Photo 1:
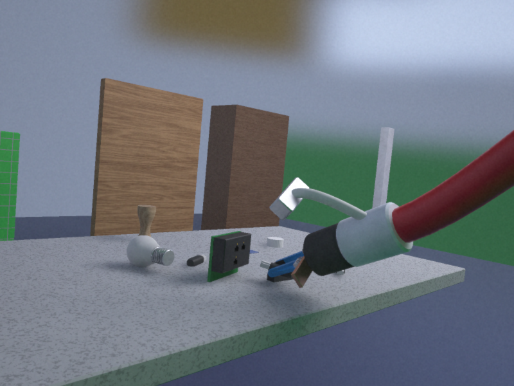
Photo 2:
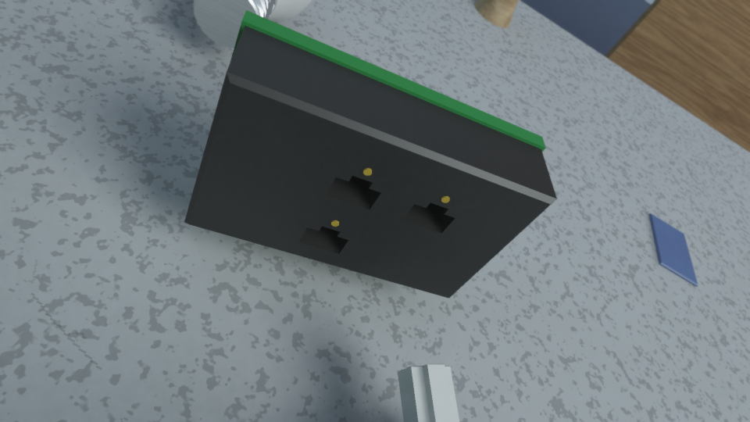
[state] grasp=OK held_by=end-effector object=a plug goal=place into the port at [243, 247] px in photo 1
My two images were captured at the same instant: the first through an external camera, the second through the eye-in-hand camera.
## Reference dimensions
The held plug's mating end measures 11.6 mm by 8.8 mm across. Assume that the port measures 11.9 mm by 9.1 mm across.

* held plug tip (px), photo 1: [261, 263]
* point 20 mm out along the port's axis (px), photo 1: [254, 249]
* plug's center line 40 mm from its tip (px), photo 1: [285, 272]
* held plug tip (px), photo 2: [423, 368]
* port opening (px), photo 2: [428, 219]
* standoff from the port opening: 2.91 cm
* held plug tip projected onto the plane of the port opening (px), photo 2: [419, 273]
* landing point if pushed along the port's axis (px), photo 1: [244, 260]
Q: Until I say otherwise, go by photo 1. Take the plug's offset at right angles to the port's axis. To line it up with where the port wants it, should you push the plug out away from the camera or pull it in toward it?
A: Pull in
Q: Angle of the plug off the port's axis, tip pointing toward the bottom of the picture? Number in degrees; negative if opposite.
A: -7
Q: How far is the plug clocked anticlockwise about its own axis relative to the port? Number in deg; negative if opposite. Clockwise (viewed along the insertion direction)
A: -1
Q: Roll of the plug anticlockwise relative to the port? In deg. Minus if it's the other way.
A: -1
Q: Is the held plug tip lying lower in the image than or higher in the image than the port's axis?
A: lower
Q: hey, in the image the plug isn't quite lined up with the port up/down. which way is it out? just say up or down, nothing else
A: down
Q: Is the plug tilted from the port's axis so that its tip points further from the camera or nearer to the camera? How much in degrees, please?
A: nearer, 15 degrees
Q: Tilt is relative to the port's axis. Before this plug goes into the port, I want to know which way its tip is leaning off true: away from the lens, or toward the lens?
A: Toward the lens
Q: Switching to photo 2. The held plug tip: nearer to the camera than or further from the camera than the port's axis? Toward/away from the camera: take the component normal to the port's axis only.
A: further
